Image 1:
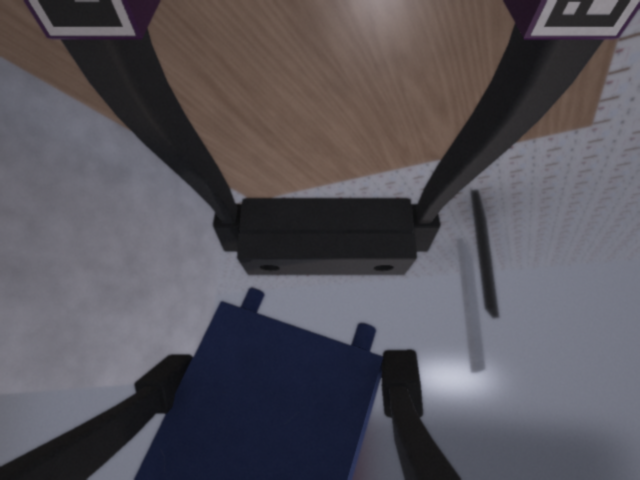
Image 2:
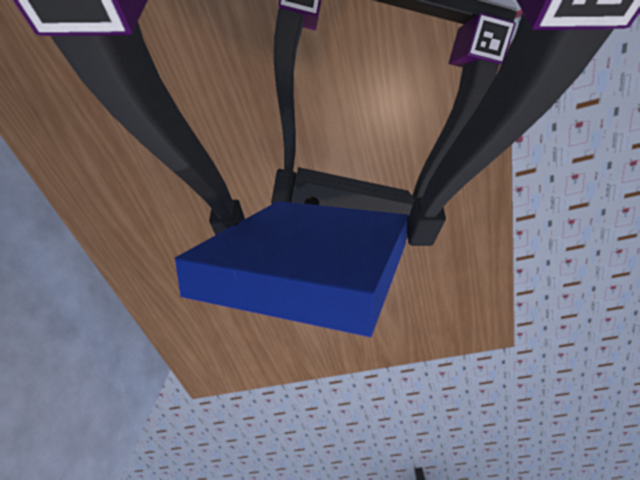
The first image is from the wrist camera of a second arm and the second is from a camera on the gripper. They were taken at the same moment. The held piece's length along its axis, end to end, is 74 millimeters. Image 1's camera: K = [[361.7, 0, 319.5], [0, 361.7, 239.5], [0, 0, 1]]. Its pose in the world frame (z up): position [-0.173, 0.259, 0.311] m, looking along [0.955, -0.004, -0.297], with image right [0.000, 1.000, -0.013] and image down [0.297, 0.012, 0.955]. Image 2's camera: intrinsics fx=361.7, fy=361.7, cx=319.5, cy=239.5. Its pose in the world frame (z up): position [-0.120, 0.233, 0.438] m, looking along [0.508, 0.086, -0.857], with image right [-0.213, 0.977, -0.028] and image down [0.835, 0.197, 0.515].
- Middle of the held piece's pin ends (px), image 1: (309, 306)
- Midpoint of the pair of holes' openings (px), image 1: (326, 268)
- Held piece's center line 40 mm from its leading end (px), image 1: (260, 433)
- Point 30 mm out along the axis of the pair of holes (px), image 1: (327, 356)
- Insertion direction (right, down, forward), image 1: [0.00, -0.93, 0.38]
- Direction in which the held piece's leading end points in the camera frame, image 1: [0.35, -0.86, 0.37]
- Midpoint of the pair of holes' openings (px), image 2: (353, 211)
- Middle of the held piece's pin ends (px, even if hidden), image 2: (344, 216)
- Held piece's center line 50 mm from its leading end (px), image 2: (301, 259)
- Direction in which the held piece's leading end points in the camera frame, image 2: [0.34, -0.34, 0.88]
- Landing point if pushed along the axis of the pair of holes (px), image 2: (342, 204)
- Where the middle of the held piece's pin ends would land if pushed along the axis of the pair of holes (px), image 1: (310, 265)
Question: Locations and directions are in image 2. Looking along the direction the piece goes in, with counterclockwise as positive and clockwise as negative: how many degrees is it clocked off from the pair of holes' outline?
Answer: 13°
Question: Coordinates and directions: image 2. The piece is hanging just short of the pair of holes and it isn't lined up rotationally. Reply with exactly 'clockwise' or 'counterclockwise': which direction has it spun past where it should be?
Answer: counterclockwise
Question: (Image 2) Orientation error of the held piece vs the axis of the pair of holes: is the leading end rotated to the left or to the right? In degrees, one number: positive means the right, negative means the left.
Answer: 18
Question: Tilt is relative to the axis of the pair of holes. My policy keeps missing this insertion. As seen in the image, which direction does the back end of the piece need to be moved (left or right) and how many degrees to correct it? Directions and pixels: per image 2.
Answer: Right, 18 degrees
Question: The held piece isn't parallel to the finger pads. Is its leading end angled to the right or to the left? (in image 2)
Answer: Right
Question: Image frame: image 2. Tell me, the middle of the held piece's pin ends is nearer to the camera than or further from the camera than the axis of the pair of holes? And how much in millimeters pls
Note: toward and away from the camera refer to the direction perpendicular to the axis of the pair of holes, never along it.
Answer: Nearer, 5 mm
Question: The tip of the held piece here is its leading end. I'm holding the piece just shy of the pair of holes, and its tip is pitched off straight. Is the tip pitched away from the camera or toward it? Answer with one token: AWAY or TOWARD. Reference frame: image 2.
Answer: AWAY
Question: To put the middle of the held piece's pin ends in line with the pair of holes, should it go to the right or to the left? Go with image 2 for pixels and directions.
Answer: Right
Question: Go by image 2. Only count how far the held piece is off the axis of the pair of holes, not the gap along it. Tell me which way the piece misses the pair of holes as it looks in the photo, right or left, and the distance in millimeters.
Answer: Left, 4 millimeters
